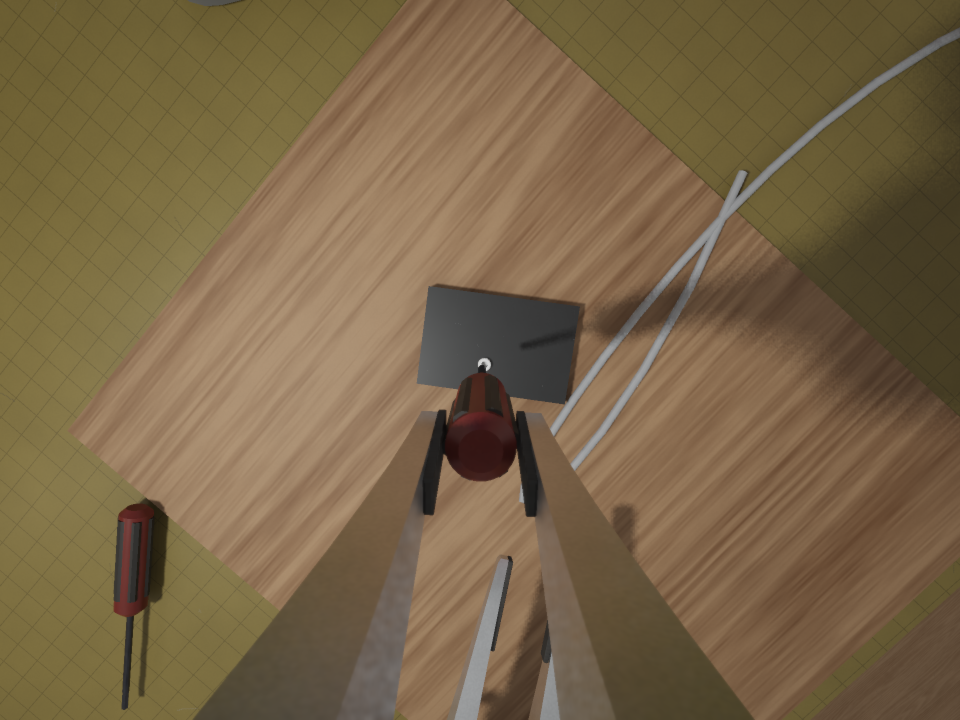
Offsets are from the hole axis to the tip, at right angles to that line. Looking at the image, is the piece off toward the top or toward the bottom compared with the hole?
It's off toward the top of the image.

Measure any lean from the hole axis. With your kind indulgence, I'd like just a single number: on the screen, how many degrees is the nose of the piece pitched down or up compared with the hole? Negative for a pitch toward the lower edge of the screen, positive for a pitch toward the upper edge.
+2°

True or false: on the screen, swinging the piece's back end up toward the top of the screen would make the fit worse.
False

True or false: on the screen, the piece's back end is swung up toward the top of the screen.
False

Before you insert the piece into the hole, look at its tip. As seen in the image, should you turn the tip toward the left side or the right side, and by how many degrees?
The right side, 2 degrees
